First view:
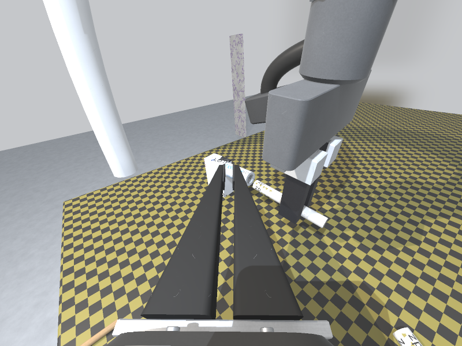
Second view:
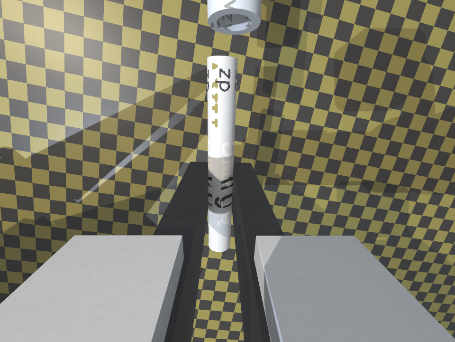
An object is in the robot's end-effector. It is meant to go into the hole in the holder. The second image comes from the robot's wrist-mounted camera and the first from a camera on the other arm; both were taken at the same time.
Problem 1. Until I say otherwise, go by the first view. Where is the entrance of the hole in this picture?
[250, 179]
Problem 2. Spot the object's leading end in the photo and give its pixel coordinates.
[255, 184]
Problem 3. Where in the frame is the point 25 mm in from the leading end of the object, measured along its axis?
[272, 193]
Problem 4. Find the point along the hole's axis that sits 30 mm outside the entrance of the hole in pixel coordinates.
[269, 187]
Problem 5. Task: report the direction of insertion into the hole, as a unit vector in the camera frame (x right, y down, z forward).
[-0.74, -0.32, 0.60]
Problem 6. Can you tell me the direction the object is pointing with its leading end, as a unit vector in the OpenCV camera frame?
[-0.73, -0.42, 0.55]
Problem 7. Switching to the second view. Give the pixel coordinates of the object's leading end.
[222, 58]
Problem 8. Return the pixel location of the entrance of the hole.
[234, 23]
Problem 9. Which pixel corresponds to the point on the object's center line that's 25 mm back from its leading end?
[221, 124]
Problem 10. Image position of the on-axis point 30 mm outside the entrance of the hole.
[233, 108]
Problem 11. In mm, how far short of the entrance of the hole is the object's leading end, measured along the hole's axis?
12 mm
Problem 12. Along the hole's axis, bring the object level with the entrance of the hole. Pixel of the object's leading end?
[222, 23]
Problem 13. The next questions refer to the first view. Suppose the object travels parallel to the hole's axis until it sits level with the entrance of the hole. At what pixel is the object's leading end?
[248, 181]
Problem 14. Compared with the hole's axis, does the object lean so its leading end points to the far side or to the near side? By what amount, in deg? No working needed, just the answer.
Near side, 3°
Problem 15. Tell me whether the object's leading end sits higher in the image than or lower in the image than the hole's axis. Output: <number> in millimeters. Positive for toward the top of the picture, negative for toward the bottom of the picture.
-4
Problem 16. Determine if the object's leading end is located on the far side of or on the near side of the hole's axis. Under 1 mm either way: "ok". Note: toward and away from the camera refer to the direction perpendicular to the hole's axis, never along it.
Near side
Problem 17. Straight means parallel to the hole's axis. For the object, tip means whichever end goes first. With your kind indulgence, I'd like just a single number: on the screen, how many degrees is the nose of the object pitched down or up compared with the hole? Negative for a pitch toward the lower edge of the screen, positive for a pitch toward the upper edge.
+5°
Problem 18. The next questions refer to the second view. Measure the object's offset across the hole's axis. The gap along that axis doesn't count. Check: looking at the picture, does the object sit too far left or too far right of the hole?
Too far left
